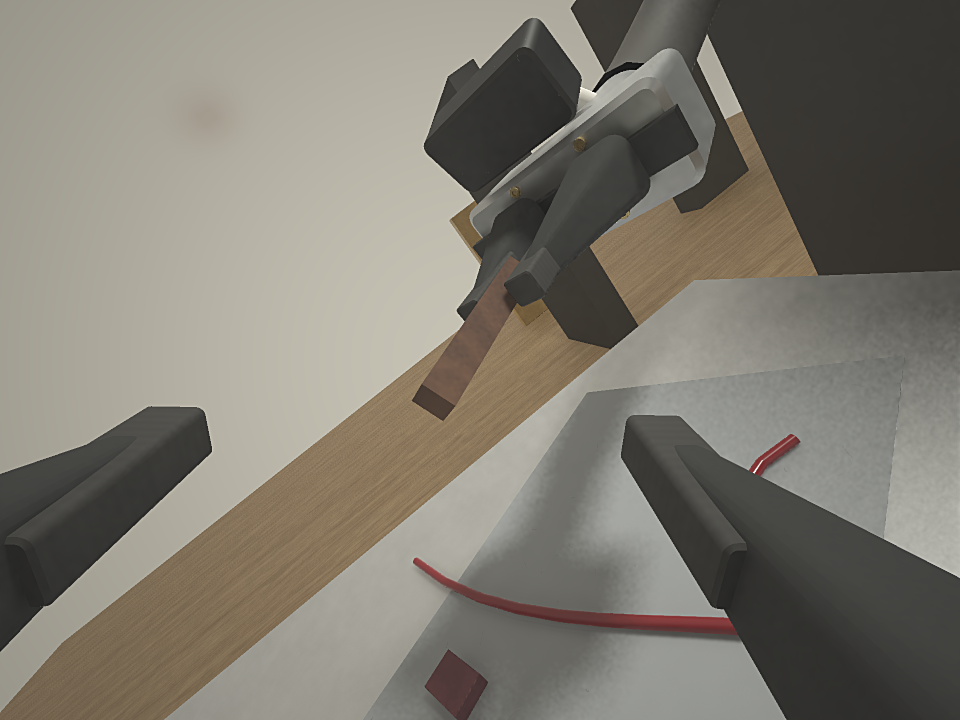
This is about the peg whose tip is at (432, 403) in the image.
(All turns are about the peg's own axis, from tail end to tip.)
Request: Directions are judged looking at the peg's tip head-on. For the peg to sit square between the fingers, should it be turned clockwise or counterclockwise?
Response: clockwise
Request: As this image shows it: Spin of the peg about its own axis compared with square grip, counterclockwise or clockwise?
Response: counterclockwise
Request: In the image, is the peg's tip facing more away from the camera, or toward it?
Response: toward
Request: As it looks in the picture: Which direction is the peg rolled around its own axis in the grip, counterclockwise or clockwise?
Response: counterclockwise
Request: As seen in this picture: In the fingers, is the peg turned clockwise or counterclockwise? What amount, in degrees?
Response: counterclockwise, 21.7°
